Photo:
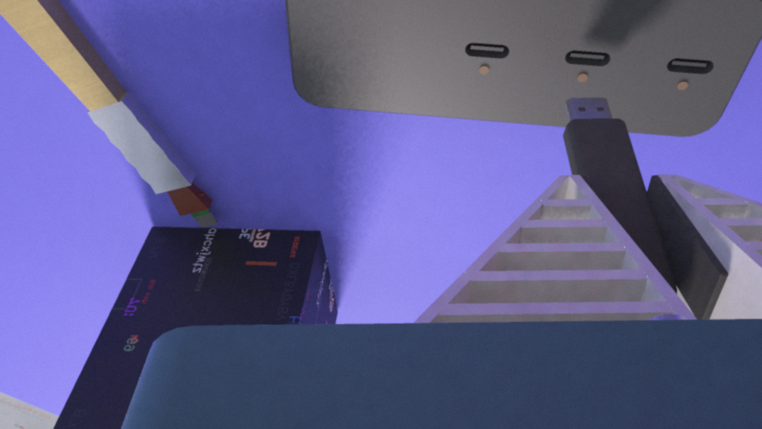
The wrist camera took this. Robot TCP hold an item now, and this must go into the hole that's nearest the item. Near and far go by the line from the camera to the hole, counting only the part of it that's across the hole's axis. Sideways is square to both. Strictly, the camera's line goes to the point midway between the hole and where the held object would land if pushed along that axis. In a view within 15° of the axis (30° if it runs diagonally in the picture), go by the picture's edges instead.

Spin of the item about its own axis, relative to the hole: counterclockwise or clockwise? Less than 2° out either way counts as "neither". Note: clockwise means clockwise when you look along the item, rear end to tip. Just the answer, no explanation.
neither

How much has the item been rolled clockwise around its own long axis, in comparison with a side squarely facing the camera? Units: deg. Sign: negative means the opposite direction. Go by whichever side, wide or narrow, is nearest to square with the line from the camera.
+25

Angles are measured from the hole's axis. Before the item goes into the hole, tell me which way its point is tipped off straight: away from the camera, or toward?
Toward

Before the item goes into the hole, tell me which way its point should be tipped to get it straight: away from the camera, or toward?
Away

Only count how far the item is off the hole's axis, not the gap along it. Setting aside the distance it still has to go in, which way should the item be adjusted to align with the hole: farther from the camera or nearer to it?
Nearer

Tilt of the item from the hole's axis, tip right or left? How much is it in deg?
left, 3°
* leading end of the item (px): (585, 101)
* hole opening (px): (587, 58)
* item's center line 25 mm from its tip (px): (614, 204)
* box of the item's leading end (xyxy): [565, 96, 606, 105]
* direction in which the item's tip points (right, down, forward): [-0.02, -0.83, 0.56]
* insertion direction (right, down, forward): [0.11, -0.72, 0.69]
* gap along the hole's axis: 7.7 mm
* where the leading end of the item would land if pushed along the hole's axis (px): (581, 79)
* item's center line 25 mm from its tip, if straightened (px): (603, 187)
